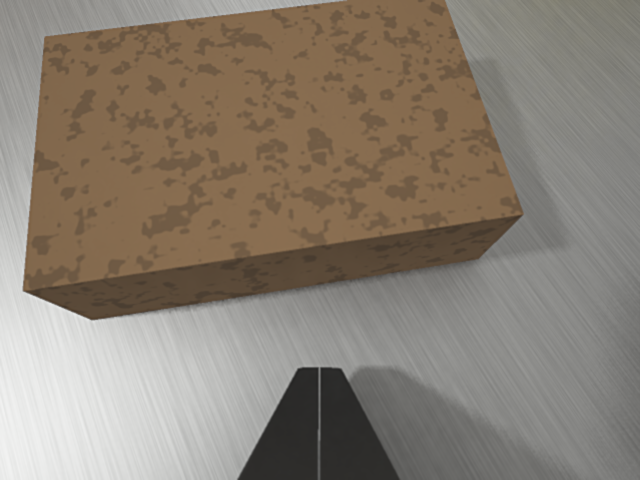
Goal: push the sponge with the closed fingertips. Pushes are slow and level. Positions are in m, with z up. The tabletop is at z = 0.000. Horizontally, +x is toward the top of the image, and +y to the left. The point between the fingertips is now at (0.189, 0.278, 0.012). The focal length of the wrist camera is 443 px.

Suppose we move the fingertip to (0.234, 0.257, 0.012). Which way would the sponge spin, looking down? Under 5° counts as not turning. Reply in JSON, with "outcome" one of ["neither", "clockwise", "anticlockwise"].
{"outcome": "anticlockwise"}

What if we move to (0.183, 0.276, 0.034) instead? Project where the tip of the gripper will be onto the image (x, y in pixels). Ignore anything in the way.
(333, 411)

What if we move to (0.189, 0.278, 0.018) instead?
(319, 376)

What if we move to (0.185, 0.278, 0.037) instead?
(319, 395)
